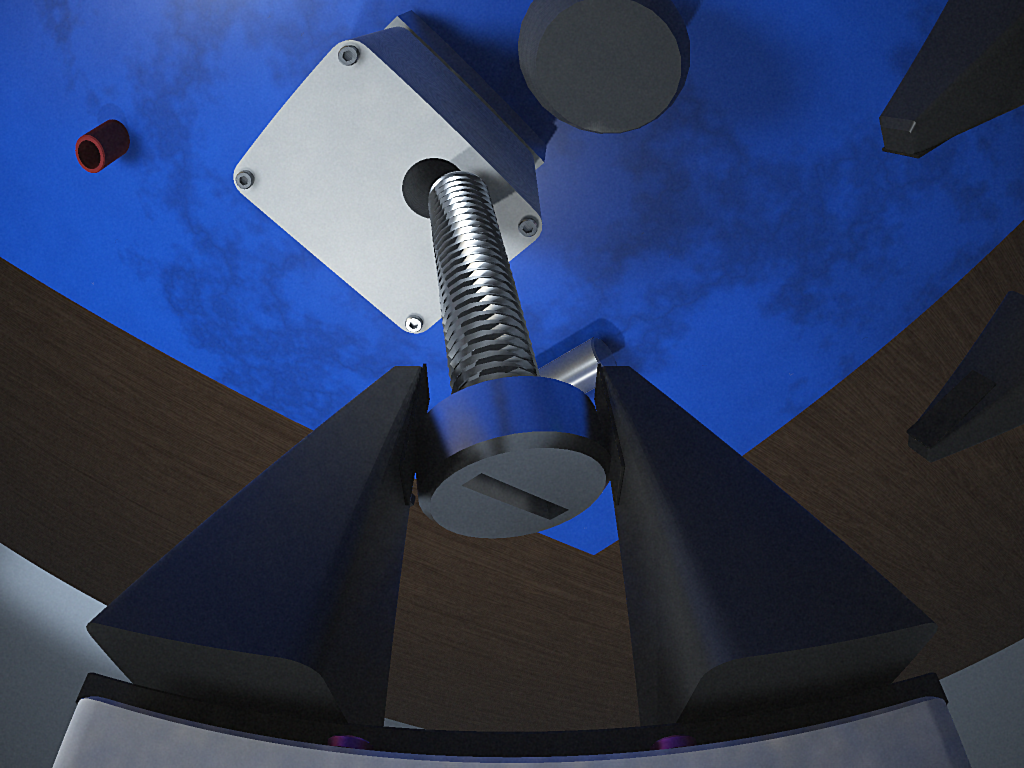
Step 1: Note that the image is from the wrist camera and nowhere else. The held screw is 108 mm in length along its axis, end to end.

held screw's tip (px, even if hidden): [458, 196]
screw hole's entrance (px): [434, 189]
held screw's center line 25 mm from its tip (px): [467, 240]
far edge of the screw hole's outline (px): [425, 217]
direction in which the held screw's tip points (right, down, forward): [-0.17, -0.76, 0.63]
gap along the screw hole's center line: 2.6 mm
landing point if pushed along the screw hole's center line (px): [459, 193]
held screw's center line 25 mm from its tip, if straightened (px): [451, 225]

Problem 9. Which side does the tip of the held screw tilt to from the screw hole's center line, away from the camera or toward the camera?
toward

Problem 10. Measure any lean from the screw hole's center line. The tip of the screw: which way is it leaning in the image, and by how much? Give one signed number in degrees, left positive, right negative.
13°

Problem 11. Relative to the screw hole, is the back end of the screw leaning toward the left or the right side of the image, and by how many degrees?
Toward the right side, 13 degrees

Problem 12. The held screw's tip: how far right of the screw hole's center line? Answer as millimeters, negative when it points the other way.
8.0

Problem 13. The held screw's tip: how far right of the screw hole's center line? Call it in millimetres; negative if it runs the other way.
8.0
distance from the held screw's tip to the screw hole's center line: 8.1 mm
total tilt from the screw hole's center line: 15 deg
